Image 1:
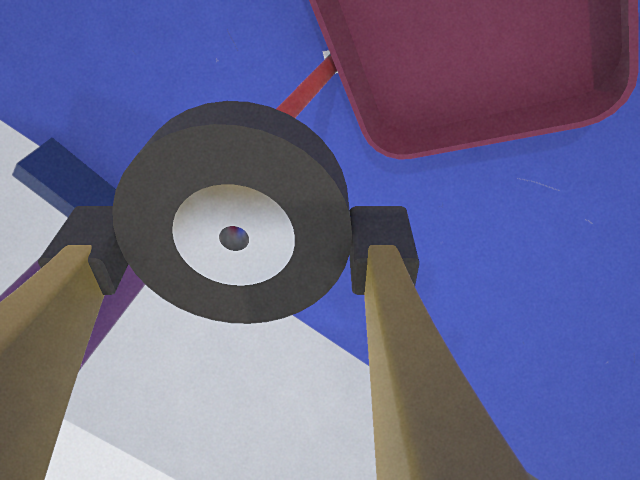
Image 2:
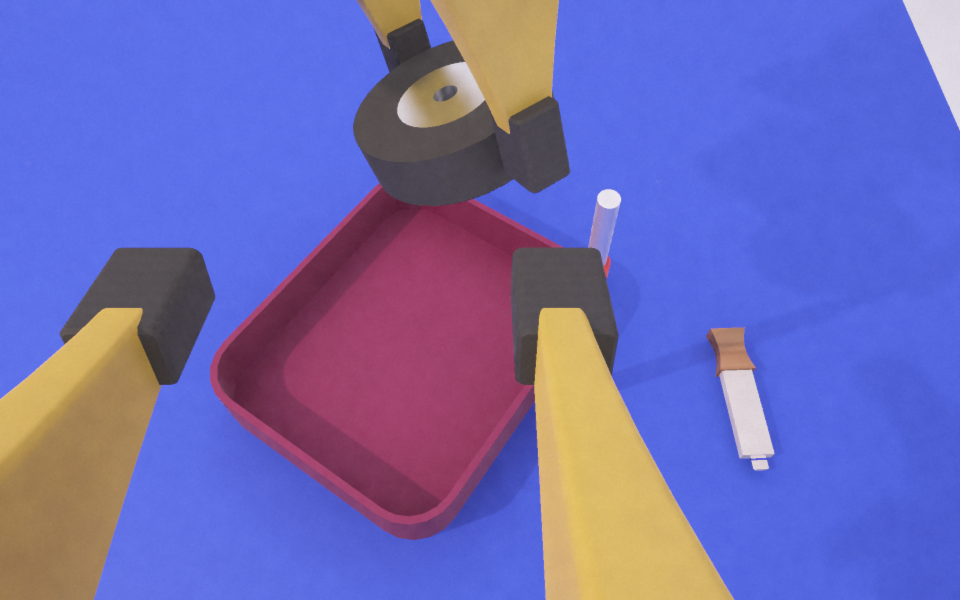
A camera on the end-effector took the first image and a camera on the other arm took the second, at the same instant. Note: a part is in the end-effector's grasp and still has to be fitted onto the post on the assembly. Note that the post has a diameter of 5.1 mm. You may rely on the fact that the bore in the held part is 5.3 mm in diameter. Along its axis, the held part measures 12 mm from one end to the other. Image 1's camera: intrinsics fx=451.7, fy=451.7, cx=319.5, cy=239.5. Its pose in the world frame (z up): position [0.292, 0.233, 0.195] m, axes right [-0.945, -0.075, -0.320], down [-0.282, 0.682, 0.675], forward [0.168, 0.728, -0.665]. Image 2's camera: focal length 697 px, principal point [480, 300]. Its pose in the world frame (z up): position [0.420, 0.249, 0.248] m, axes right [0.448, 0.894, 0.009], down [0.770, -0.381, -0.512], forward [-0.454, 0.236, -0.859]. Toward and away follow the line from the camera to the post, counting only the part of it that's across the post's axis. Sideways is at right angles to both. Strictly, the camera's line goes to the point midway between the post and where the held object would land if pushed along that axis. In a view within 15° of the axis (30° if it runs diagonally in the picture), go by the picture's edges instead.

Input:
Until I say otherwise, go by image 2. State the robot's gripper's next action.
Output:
Swing the part's rear end 17° right and 12° closer to the camera, pivoting on its leading end. Move the part 32 mm right and 8 mm closer to the camera. Then push it straight on.
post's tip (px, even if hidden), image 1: [175, 230]
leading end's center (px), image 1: [243, 204]
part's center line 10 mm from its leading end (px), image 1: [236, 231]
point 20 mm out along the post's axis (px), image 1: [125, 284]
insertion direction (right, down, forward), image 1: [0.34, -0.62, 0.71]
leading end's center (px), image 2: [465, 140]
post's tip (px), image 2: [609, 198]
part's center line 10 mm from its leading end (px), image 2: [449, 102]
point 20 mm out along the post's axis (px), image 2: [622, 137]
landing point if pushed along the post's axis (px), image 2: [467, 163]
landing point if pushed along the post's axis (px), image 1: [260, 183]

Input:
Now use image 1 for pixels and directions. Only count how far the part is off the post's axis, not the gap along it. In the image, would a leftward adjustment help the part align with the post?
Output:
Yes

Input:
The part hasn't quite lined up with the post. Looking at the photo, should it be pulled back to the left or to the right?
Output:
It should be pulled back to the left.
